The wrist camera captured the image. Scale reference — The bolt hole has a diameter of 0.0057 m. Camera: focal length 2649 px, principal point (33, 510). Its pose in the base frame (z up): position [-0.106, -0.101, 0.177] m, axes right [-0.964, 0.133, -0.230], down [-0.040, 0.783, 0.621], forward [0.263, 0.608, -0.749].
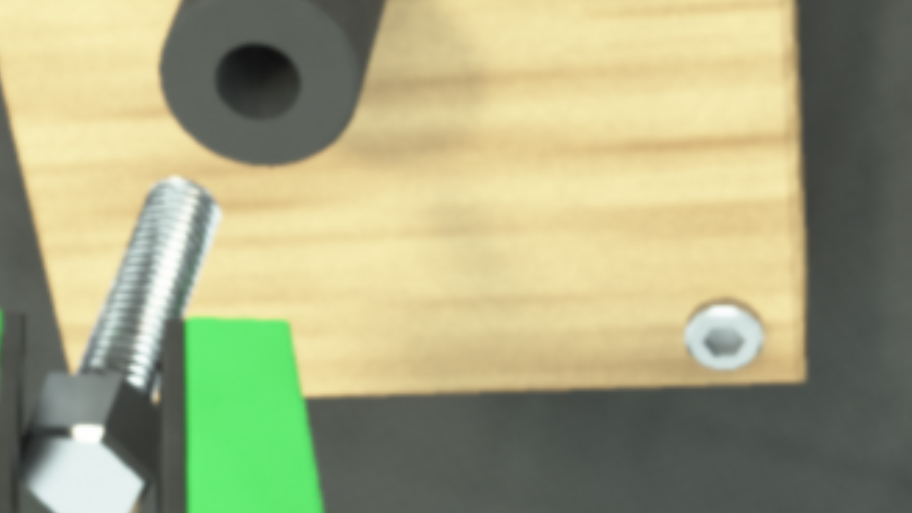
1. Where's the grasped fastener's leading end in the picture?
(184, 205)
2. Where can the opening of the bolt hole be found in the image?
(257, 81)
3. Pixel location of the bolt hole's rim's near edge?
(270, 45)
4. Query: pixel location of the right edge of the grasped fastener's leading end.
(220, 218)
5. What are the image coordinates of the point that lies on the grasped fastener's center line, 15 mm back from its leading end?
(118, 375)
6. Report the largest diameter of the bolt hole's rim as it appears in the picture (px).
88
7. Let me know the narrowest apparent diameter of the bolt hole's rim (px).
76
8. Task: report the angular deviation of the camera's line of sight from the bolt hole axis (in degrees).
31
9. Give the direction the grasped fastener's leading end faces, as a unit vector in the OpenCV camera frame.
[0.29, -0.74, 0.60]
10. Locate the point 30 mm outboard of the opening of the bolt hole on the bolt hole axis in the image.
(169, 345)
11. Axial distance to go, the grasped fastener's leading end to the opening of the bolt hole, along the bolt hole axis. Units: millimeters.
12.1 mm
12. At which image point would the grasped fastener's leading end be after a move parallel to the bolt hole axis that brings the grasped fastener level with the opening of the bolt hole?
(218, 106)
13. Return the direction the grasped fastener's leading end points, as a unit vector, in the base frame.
[-0.09, -0.17, -0.98]
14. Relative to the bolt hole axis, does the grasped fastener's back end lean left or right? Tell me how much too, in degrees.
1° left
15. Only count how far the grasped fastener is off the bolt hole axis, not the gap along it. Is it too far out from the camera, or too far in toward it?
Too far out from the camera, 2.7 mm.
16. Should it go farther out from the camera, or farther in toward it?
Farther in toward the camera, 2.7 mm.
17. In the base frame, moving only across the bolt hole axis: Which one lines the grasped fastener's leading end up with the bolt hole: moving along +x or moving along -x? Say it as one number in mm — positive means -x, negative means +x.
2.8
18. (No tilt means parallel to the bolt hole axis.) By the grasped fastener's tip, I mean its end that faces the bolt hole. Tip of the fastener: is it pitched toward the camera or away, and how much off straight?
Toward, 11°
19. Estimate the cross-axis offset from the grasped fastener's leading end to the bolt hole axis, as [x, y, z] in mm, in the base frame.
[-2.8, -1.9, 0.0]
